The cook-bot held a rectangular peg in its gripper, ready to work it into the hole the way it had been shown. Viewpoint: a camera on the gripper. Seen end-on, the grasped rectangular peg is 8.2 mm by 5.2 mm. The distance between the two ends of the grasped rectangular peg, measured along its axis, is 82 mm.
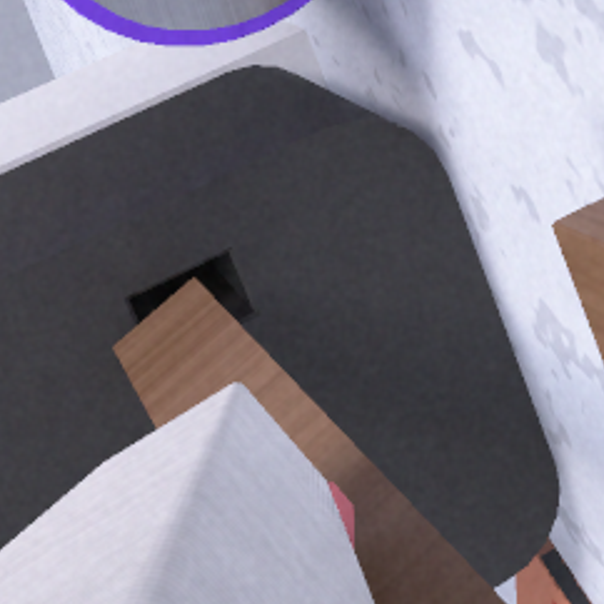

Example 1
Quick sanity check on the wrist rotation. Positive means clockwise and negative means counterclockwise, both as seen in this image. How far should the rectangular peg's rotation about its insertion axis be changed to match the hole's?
16°

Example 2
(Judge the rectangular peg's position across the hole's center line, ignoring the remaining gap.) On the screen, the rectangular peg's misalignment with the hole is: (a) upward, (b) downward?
(b) downward

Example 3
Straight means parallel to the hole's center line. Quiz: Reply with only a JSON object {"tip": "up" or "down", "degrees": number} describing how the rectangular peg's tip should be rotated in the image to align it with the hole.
{"tip": "up", "degrees": 5}

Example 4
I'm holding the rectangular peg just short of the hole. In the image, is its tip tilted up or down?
Down

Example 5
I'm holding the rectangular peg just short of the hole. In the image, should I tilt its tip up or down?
Up

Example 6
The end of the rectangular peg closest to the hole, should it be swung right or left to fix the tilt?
It should be swung left.

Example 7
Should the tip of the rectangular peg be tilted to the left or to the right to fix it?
The tip should be tilted to the left.

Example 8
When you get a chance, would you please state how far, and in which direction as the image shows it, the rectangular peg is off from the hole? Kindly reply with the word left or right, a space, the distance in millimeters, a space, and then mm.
left 1.7 mm

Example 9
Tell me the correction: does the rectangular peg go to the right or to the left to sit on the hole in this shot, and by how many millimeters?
To the right, 1.7 millimeters
